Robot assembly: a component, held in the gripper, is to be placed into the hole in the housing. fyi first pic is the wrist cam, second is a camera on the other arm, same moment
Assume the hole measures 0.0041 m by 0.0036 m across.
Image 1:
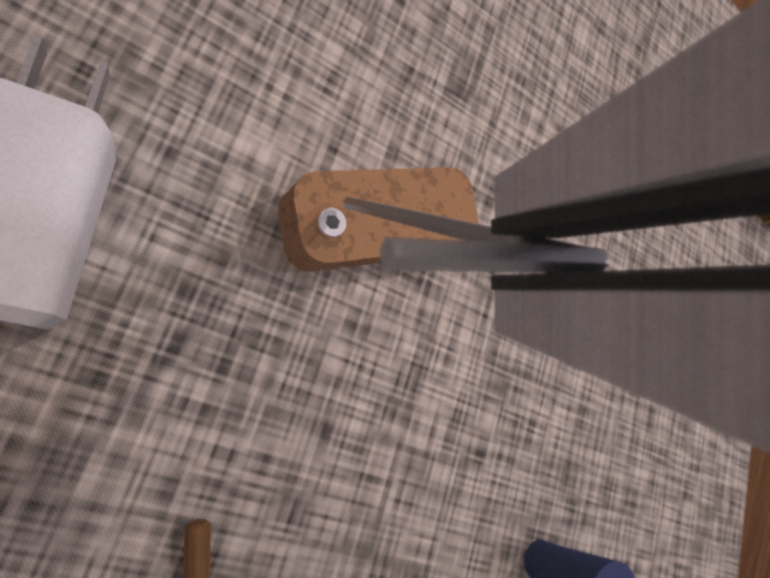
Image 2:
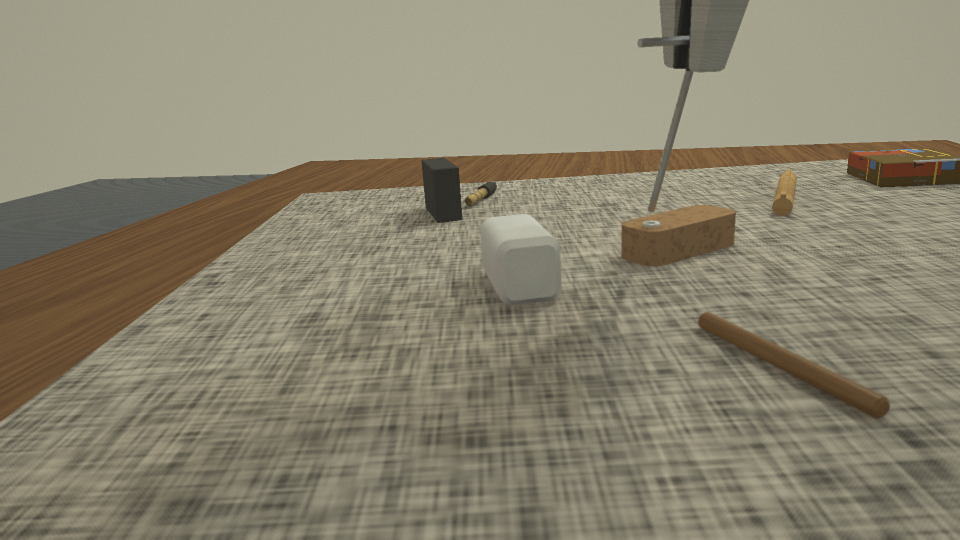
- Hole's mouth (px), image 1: [332, 221]
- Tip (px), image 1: [348, 202]
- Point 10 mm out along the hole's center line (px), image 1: [346, 212]
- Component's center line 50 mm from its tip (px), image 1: [457, 229]
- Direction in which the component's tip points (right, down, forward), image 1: [-0.44, -0.24, 0.87]
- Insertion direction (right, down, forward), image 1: [-0.44, 0.11, 0.89]
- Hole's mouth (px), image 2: [651, 222]
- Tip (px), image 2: [650, 210]
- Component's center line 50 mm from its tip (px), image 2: [679, 107]
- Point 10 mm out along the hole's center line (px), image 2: [651, 201]
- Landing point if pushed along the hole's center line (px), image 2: [650, 220]
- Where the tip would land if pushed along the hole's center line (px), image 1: [342, 207]
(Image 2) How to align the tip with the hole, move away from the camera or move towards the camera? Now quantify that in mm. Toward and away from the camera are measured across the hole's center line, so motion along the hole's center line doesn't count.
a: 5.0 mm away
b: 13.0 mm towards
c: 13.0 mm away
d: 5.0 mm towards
d
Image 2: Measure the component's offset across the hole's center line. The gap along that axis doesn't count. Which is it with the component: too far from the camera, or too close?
Too far from the camera, 5.0 mm.
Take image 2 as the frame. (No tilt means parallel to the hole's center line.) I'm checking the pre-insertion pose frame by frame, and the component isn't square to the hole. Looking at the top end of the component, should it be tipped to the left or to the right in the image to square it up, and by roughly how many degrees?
To the left, about 12°
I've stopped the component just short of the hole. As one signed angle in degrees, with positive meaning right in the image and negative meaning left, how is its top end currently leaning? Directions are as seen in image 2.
12°
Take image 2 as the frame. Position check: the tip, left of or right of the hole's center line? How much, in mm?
Left, 0.2 mm
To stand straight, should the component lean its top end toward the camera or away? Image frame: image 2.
away
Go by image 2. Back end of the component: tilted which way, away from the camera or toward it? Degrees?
Toward the camera, 16°
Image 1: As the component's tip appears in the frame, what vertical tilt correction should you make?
Tip tilted down
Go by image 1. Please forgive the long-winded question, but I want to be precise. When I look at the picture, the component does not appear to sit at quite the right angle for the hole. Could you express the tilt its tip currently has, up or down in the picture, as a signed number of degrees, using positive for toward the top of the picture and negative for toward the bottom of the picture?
+20°
